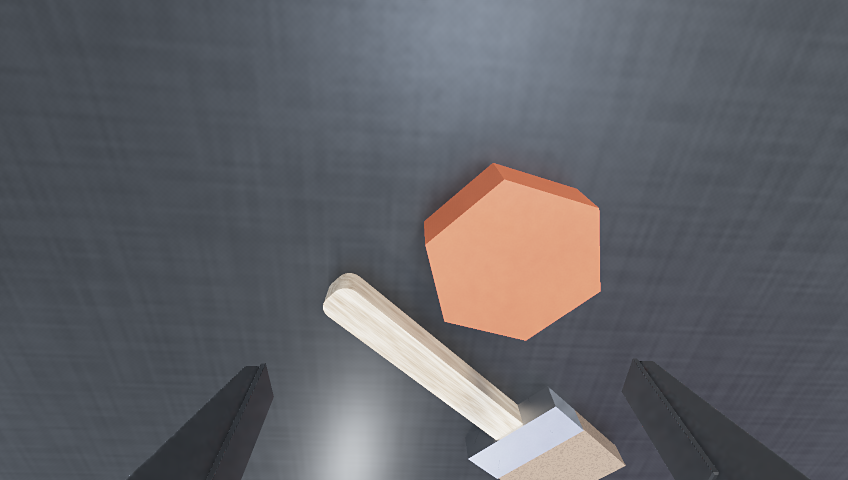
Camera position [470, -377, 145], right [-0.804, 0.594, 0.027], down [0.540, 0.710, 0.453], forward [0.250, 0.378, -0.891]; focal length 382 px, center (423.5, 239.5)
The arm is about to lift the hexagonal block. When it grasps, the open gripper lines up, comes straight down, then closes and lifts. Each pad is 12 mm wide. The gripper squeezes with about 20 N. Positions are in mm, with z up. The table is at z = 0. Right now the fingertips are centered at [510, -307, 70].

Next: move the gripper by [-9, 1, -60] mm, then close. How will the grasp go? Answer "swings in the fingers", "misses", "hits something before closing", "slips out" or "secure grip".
hits something before closing

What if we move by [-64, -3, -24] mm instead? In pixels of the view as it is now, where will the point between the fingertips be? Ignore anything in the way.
[624, 204]

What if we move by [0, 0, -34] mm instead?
[442, 302]

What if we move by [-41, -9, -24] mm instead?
[541, 232]

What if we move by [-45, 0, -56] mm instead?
[535, 207]

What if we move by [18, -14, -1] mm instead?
[366, 375]

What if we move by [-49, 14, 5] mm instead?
[654, 336]

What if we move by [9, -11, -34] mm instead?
[401, 295]
